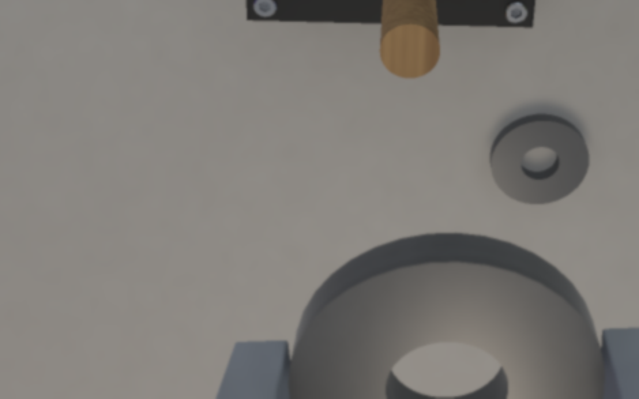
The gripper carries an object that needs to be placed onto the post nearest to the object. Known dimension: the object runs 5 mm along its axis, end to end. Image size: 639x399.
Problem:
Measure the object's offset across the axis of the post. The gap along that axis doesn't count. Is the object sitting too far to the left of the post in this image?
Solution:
No
